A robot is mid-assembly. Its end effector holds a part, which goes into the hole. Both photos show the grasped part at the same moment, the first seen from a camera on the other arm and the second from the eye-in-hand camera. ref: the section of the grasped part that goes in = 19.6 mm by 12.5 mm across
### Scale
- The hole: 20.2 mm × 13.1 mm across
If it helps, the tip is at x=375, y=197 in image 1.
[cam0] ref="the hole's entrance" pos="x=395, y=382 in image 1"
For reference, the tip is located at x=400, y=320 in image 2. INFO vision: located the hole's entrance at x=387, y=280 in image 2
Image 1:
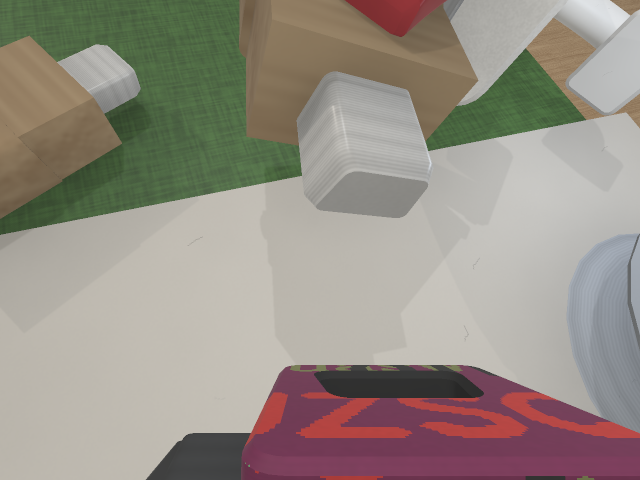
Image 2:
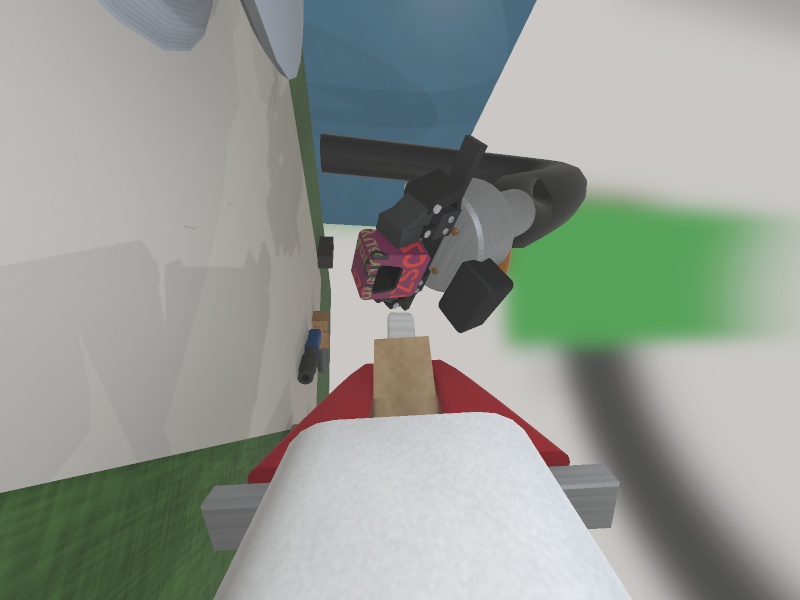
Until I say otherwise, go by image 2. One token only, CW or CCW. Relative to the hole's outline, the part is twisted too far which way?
CCW
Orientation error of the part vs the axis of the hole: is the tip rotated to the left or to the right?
right
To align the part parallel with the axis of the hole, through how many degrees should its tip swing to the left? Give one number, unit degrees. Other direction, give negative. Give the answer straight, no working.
17
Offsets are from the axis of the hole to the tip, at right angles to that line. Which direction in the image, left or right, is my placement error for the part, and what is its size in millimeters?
Left, 1.7 mm
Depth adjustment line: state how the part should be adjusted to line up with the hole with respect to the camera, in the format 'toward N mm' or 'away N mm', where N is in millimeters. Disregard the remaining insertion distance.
toward 0.9 mm
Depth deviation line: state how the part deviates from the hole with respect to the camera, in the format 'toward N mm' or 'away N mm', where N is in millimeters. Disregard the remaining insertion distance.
away 0.9 mm
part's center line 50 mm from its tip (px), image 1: x=334, y=11
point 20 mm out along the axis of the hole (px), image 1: x=388, y=237
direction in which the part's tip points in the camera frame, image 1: [0.10, 0.89, -0.45]
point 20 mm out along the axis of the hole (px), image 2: x=399, y=308
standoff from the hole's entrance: 26.6 mm
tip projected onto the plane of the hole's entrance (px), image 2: x=384, y=282
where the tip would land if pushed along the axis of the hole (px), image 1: x=381, y=380
